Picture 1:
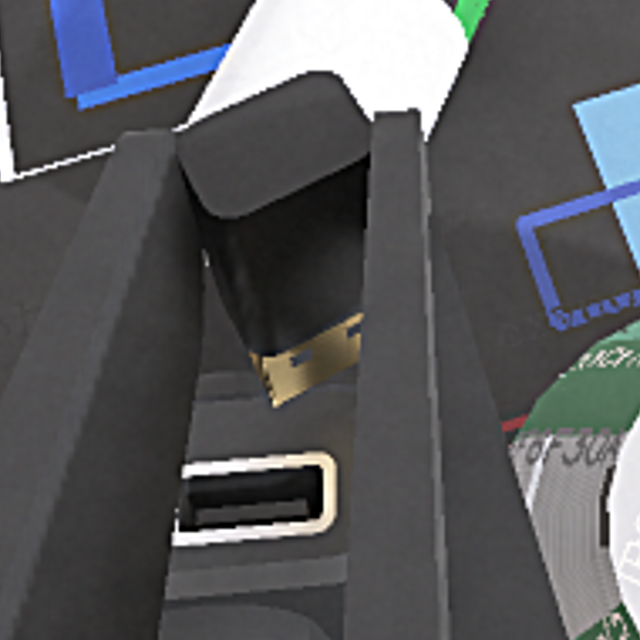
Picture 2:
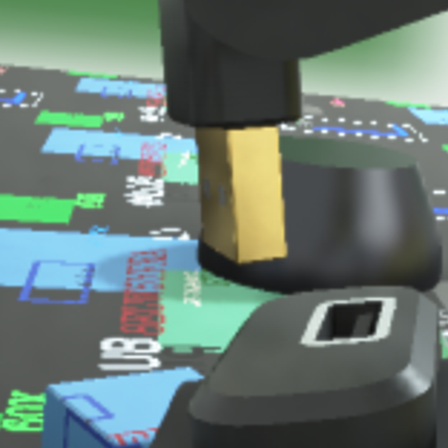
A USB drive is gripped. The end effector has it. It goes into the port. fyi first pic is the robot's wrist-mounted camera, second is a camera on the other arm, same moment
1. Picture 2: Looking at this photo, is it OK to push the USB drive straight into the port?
No. Tilt the USB drive's back end 2° left, pivoting on its leading end. Turn it 26° clockwise, as seen from its back end. Move the USB drive 8.8 mm right and 8.5 mm towards the camera. Then guide it straight in.
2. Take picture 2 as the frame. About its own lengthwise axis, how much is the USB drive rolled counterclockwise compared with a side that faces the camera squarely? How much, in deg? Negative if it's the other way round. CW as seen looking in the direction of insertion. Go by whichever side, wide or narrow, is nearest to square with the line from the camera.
15
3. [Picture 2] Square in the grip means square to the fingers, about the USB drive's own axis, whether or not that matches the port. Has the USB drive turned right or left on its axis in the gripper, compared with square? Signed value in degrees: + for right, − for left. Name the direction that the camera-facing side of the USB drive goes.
26
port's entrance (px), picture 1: [250, 498]
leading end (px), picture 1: [325, 355]
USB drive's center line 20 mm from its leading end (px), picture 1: [297, 233]
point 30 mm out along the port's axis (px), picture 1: [190, 310]
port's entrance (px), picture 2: [350, 320]
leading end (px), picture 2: [243, 250]
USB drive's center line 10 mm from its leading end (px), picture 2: [235, 142]
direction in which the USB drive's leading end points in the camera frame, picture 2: [0.03, 0.99, 0.16]
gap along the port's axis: 5.6 mm
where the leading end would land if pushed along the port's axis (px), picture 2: [249, 309]
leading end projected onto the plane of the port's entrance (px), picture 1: [332, 386]
